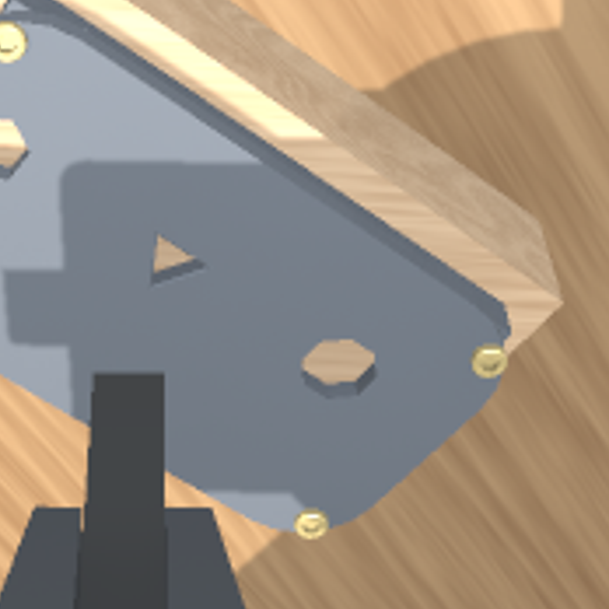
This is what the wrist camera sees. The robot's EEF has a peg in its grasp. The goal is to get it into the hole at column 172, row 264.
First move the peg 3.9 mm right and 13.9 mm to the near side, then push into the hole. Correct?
No. That move goes the wrong way. Swing the peg's back end 2 deg left and 5 deg to the far side, pivoting on its tip. Turn it 36 deg clockwise, as seen from its back end. Shift the peg 3.9 mm right and 13.9 mm to the far side. Then guide it straight in.
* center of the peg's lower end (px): (128, 390)
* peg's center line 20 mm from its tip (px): (125, 505)
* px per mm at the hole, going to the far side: 6.1
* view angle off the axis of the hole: 34 deg
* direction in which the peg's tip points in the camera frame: [0.00, -0.42, 0.91]
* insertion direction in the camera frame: [0.05, -0.50, 0.86]
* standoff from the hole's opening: 45.1 mm
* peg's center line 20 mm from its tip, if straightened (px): (115, 520)
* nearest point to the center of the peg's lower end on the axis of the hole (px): (156, 490)
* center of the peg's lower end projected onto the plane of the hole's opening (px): (150, 173)
